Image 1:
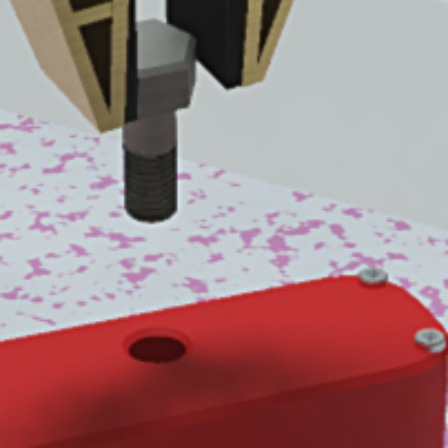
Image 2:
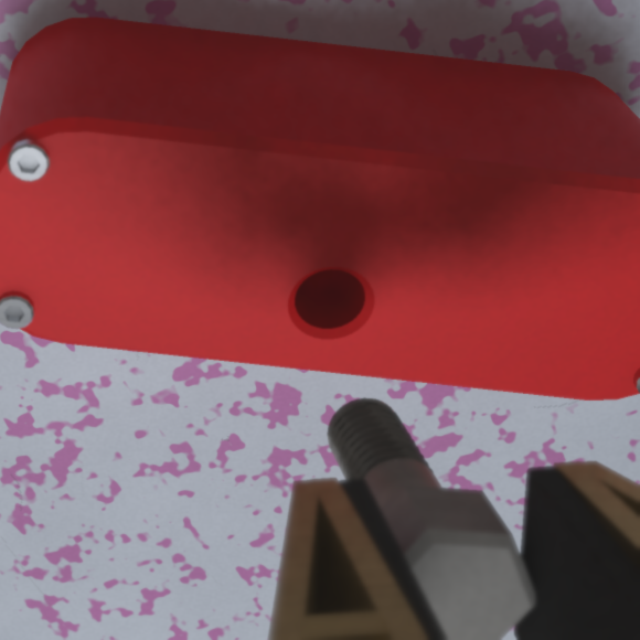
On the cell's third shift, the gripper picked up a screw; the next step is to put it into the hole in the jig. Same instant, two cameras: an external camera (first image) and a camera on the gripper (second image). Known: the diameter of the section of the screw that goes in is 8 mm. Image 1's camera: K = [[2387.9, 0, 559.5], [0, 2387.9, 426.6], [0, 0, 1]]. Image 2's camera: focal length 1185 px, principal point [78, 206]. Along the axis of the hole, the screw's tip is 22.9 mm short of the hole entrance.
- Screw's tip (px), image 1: [151, 208]
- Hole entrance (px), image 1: [157, 344]
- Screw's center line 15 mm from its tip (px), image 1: [149, 125]
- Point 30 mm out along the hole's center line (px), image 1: [153, 168]
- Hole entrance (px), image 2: [331, 303]
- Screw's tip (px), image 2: [362, 429]
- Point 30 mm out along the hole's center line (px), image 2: [376, 465]
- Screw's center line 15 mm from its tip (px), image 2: [405, 507]
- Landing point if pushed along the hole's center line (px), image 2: [330, 311]
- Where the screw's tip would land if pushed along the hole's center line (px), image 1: [153, 341]

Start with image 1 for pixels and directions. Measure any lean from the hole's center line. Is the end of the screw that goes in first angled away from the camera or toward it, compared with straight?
away

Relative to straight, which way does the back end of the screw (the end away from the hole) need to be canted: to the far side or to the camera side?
Far side

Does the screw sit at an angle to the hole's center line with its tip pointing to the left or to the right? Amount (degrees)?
0.1° left

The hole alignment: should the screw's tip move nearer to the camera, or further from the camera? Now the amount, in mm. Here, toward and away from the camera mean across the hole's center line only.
1.1 mm nearer

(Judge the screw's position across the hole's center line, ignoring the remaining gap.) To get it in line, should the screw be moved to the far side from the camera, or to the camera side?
To the camera side, 1.1 mm.

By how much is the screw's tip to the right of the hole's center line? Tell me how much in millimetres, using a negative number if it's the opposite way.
-0.5
